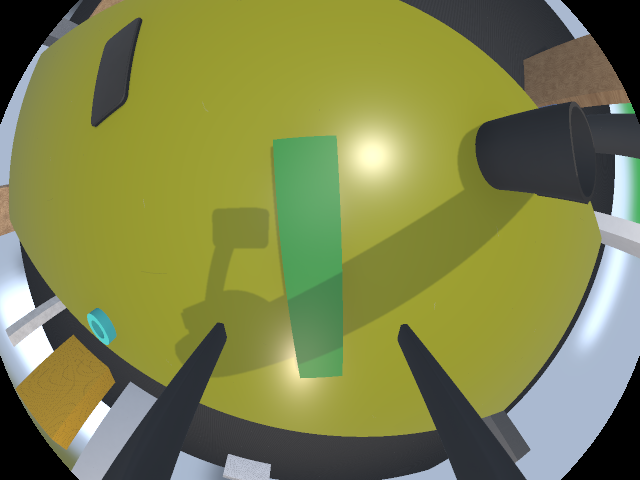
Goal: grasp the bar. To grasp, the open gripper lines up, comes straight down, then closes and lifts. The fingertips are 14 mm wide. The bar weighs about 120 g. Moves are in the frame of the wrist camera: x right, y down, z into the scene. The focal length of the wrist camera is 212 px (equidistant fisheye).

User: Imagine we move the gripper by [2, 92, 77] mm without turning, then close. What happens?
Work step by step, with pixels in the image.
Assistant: Open fingertips: [268, 377] and [366, 377]
Their height above the table: 10 mm
Way in: clear.
Between the pads: nothing. They close 2 mm to the side of it.
Answer: The fingers miss it, and close on air.

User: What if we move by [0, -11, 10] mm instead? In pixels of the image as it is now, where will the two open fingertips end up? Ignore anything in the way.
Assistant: [229, 308] and [395, 309]

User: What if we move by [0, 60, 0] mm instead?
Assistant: [239, 403] and [387, 403]

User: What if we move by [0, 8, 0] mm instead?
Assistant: [226, 341] and [397, 342]

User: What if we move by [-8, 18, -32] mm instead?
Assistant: [193, 381] and [399, 389]
